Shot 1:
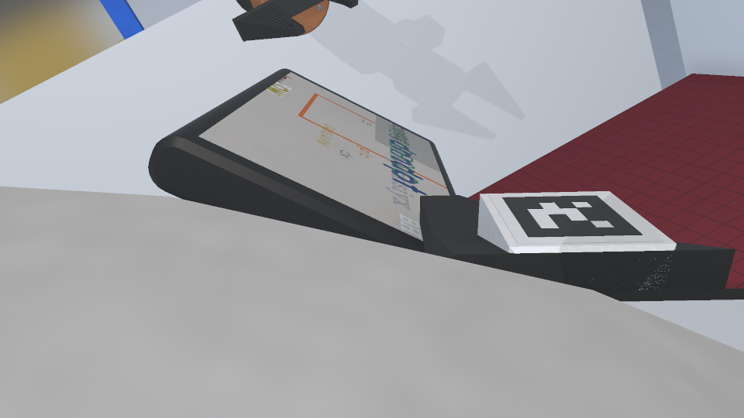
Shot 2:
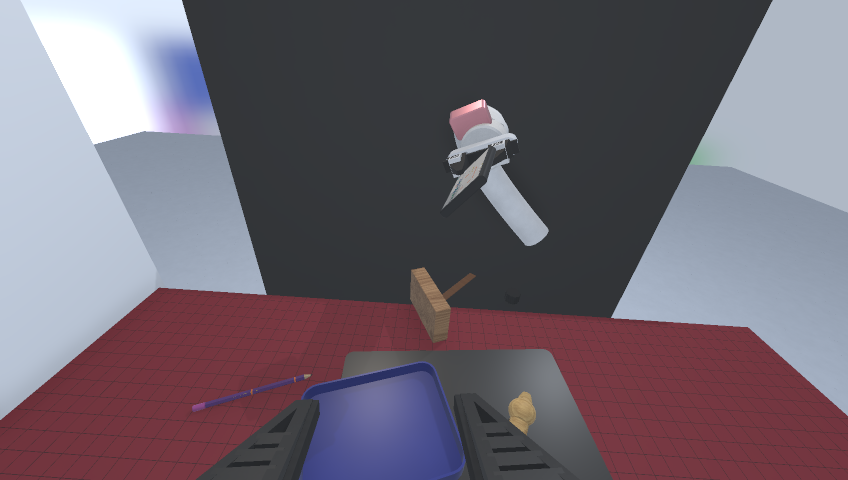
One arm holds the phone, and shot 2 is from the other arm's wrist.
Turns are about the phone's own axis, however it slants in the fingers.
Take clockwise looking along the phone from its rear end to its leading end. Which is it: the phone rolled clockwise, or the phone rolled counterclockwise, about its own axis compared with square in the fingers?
clockwise
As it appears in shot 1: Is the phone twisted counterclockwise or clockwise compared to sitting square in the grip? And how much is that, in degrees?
clockwise, 28°
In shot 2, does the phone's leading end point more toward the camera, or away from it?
toward
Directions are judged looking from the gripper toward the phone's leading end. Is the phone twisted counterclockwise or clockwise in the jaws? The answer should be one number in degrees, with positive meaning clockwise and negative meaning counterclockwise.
28
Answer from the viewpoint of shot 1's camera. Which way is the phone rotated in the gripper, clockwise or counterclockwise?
clockwise
